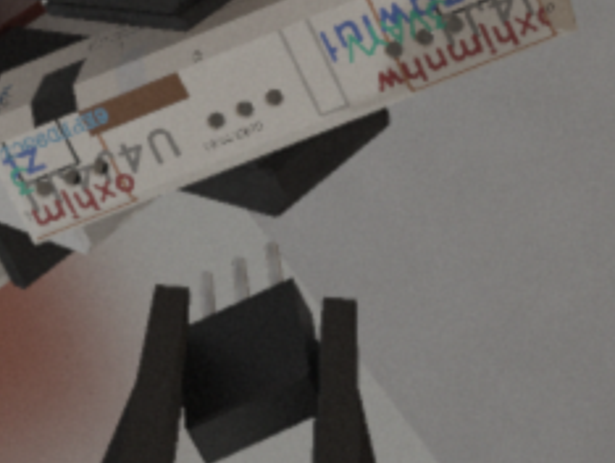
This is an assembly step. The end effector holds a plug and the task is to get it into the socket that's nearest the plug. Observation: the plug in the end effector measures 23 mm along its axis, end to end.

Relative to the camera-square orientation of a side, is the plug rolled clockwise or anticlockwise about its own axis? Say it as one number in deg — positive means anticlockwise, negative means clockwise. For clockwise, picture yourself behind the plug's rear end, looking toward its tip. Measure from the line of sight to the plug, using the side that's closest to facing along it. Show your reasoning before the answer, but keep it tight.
Across its tip, its midline runs from (200, 279) to (277, 244)
Square to the camera, that would run from (196, 268) to (280, 256)
So it's rolled about 19° anticlockwise
Answer: 19
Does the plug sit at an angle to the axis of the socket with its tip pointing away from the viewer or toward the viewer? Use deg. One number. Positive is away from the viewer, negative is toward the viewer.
0
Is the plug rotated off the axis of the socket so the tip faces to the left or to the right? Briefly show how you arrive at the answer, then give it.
Tip at (238, 262)
20 mm back along its center line: (254, 395)
If it were straight, that would be at (215, 388)
The difference has a component of 40.4 px to the right
At about 11.7 px/mm, that's 40.4 / 11.7 = 3.5 mm
Its rear end leans asin(3.5 / 20) = 10° that way, so its tip points to the left
Answer: left
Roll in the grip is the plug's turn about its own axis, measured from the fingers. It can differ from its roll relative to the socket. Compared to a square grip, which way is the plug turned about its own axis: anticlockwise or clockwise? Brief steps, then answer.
Across its tip, its midline runs from (200, 279) to (277, 244)
Square in the fingers, that would run from (196, 262) to (280, 262)
So it's rolled about 28° anticlockwise
Answer: anticlockwise
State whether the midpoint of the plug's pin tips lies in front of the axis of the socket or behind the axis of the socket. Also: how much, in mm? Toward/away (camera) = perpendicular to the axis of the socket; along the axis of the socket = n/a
behind, 5.5 mm
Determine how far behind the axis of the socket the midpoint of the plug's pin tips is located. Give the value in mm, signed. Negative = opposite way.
5.5
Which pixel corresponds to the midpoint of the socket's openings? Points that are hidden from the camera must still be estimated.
(245, 109)
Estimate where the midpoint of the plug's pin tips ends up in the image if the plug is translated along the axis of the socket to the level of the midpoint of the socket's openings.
(257, 159)
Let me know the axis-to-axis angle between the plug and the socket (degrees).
10°
